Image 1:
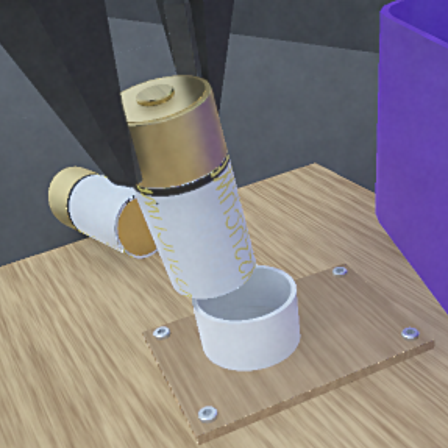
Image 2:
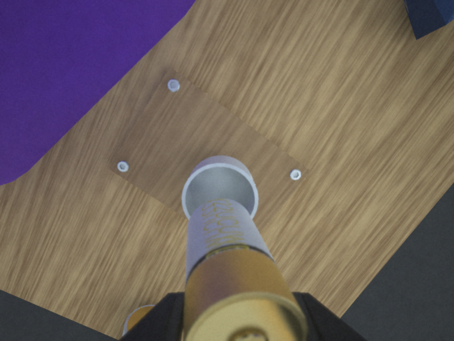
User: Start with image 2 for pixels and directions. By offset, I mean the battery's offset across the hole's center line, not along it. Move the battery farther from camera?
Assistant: No

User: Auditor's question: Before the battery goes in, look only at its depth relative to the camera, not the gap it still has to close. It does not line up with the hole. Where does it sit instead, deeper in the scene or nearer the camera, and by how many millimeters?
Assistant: Deeper in the scene, 9.8 mm

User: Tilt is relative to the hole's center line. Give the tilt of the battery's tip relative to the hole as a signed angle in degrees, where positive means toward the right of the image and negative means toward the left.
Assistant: -8°

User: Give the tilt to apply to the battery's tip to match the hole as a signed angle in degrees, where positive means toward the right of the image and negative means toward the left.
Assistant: +8°

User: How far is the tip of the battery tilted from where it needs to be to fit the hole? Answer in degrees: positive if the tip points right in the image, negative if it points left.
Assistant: -8°

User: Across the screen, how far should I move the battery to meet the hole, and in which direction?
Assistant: 0.6 mm to the left
